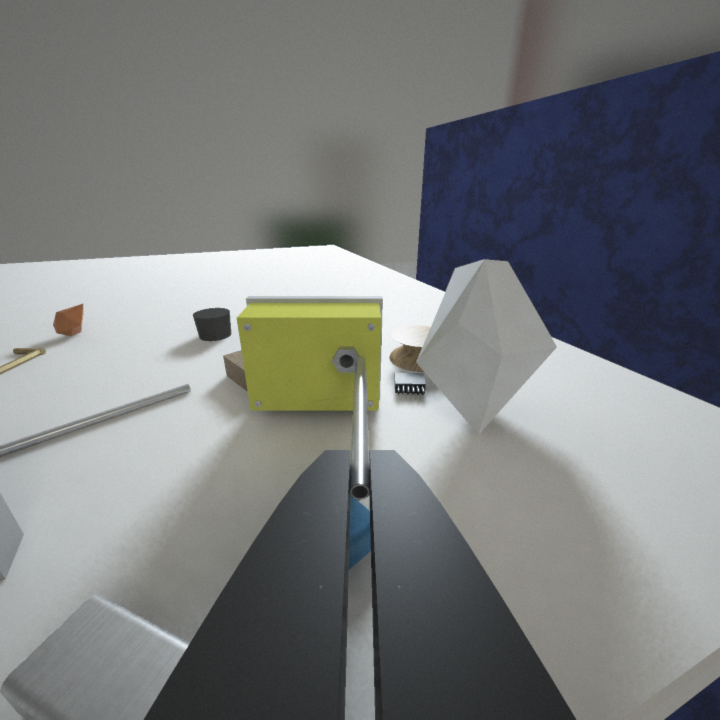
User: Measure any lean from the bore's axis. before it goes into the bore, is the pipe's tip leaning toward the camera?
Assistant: no

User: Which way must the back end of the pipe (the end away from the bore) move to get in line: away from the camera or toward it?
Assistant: Away from the camera

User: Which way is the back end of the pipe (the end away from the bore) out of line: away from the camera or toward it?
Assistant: Toward it

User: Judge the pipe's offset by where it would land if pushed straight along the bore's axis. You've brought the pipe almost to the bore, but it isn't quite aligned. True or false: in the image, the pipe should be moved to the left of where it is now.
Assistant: True

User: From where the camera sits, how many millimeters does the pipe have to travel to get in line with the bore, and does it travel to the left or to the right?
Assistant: 8.0 mm, to the left

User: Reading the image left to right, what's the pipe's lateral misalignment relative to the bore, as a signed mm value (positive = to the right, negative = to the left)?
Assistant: +8.0 mm
